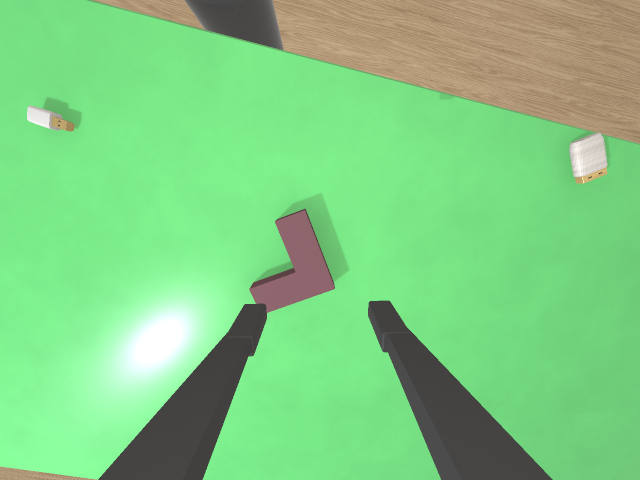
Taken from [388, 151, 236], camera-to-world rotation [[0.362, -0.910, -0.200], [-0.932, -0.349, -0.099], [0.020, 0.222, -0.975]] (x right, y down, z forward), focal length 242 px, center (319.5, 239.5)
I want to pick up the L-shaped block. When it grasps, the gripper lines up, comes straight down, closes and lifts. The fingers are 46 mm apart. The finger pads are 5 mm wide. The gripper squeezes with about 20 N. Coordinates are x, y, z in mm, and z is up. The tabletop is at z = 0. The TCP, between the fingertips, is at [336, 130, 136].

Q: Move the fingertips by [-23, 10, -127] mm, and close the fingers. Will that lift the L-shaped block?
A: No

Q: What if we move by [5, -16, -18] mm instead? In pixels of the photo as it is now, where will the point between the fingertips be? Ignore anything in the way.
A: [349, 294]

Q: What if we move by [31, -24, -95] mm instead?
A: [357, 229]
